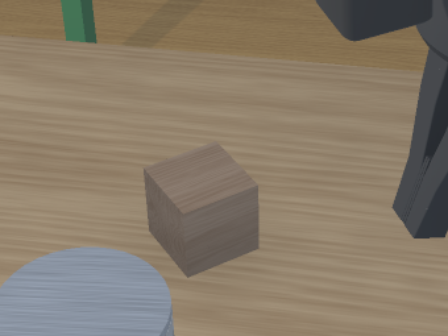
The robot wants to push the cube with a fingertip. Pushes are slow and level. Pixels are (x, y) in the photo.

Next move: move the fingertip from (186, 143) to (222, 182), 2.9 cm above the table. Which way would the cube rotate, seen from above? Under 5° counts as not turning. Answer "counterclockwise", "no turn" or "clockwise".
clockwise
